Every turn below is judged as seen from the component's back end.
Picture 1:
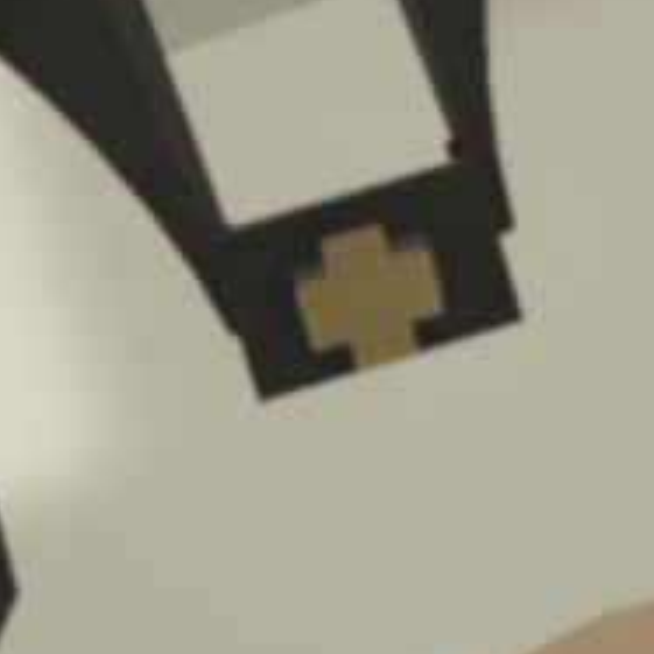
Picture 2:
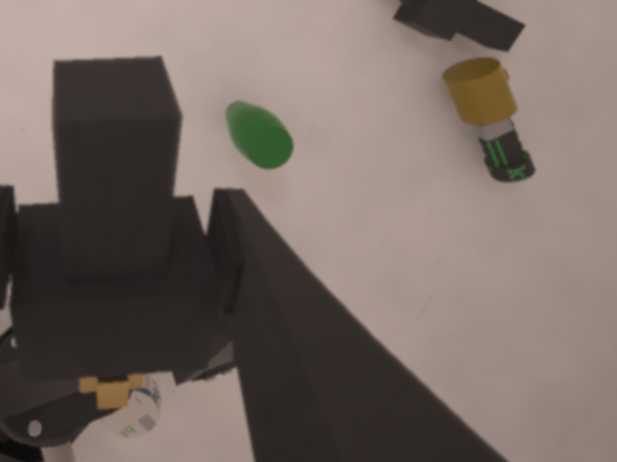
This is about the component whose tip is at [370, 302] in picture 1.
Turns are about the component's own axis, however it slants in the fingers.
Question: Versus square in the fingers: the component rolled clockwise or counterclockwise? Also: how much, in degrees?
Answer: 4.1 degrees counterclockwise
